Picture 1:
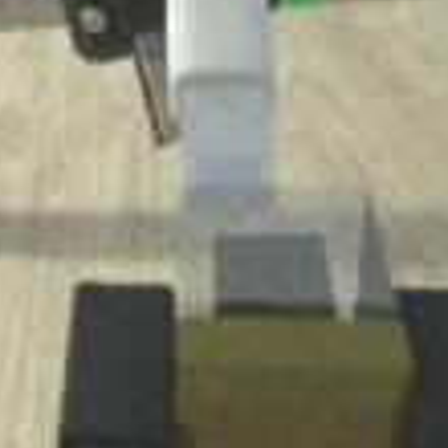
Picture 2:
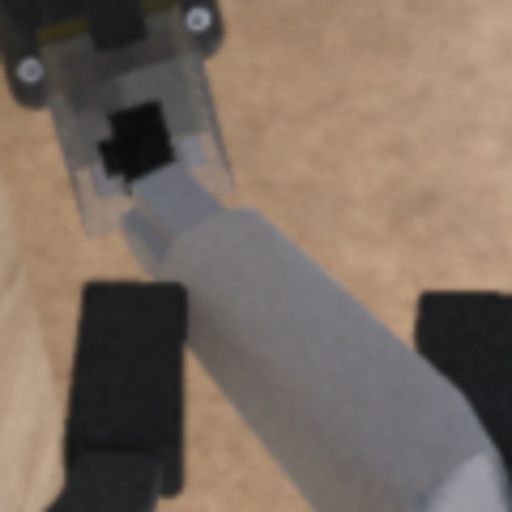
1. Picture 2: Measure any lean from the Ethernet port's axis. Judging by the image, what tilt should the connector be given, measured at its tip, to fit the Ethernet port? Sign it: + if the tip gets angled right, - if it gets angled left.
15.7°
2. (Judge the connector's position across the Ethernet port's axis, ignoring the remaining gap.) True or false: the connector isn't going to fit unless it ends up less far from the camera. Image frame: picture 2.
True
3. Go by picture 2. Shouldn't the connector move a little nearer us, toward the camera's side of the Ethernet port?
Yes
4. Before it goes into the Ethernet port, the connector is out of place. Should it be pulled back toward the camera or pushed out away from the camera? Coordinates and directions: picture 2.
Pulled back
